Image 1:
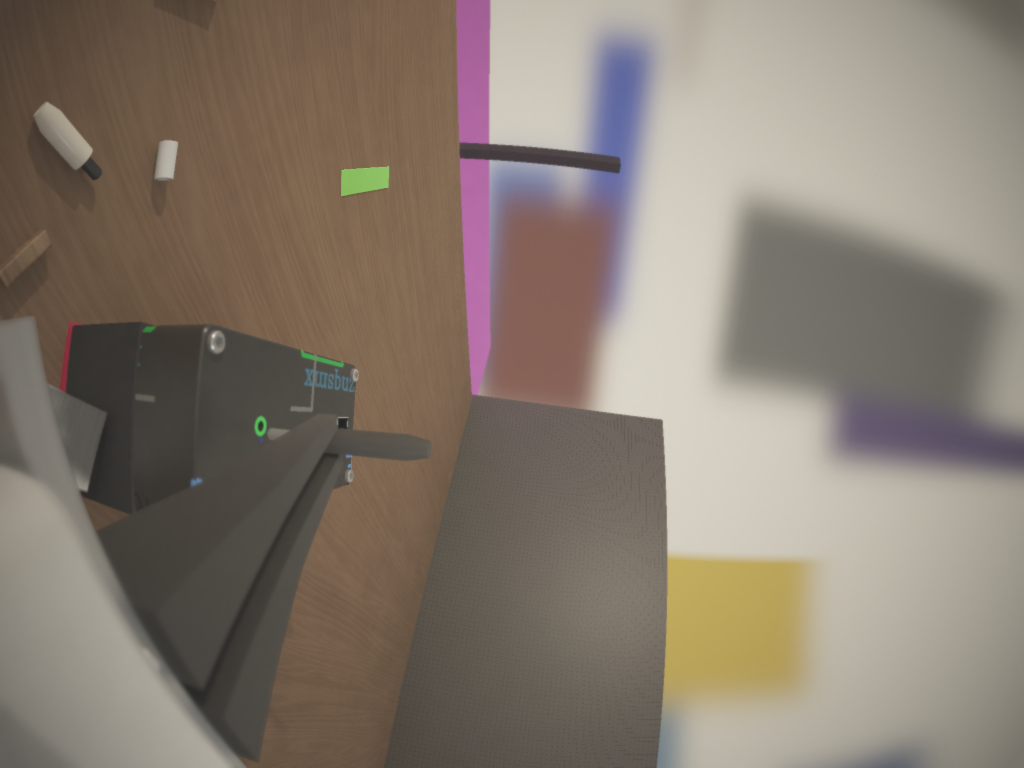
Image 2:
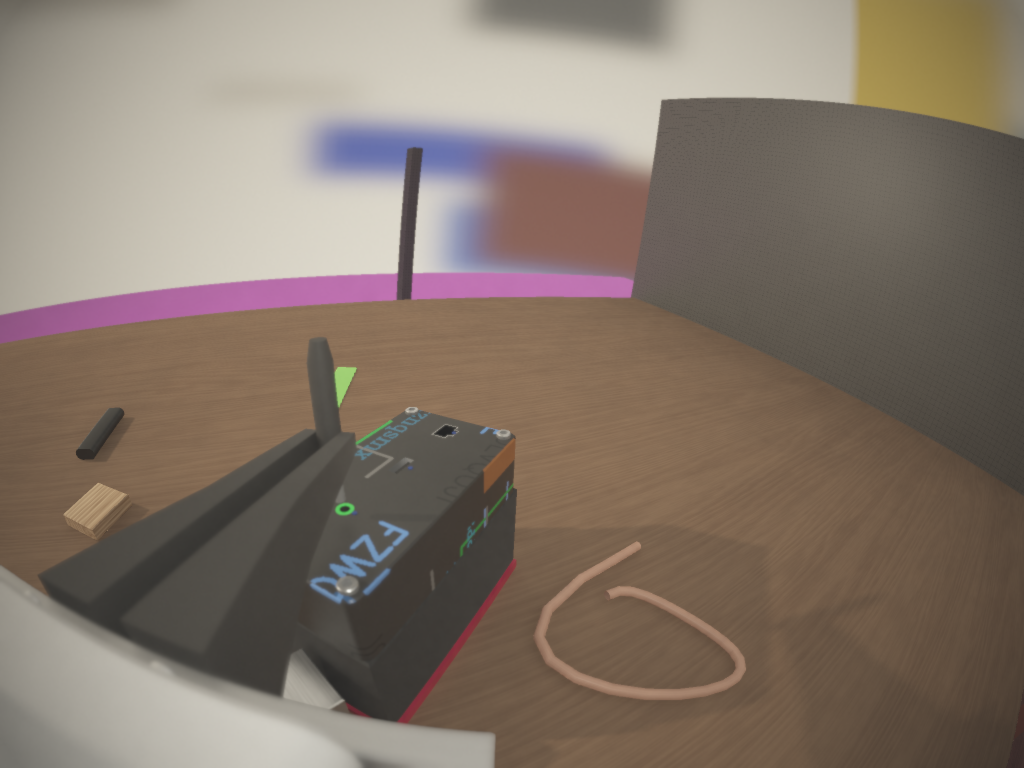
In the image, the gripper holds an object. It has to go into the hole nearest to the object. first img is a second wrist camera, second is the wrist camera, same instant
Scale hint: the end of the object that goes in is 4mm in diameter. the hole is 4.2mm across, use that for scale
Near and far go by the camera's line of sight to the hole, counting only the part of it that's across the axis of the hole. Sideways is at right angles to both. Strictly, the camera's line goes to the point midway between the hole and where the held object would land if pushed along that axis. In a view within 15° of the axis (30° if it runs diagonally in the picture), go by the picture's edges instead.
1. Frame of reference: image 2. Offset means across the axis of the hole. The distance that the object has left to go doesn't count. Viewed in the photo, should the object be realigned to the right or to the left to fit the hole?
Right

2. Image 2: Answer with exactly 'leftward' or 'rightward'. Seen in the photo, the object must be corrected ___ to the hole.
rightward

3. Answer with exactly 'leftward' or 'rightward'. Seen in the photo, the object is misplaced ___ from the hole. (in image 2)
leftward

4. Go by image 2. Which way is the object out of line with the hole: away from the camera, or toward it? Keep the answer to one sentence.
It is out of line toward the camera.
